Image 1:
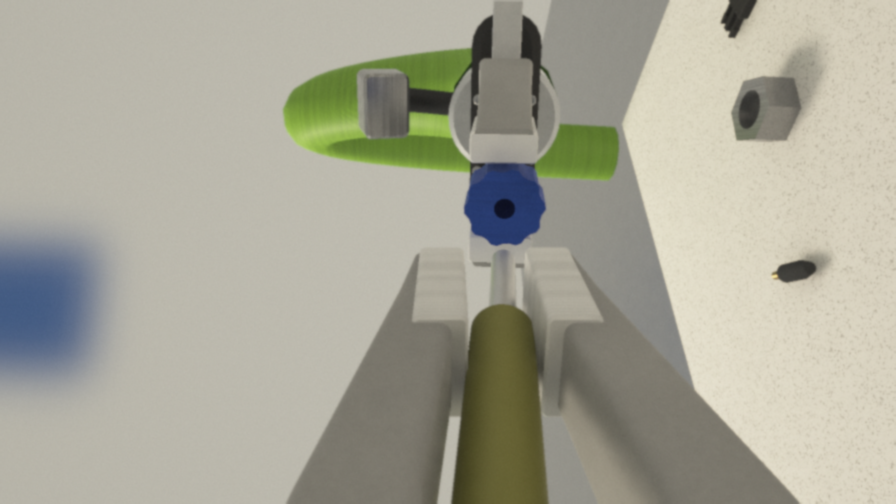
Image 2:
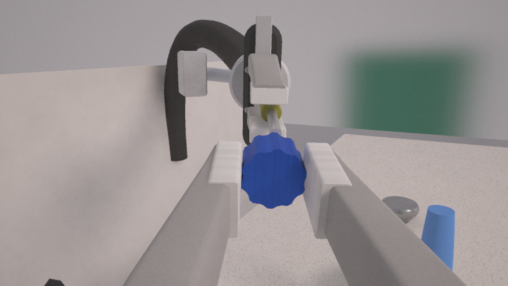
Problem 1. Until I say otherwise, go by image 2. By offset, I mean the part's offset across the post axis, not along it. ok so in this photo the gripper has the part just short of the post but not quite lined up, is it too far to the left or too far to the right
too far to the left
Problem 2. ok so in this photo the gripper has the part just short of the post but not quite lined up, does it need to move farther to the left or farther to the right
farther to the right
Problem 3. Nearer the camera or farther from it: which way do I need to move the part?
Farther from it.
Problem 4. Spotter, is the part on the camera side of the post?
Yes
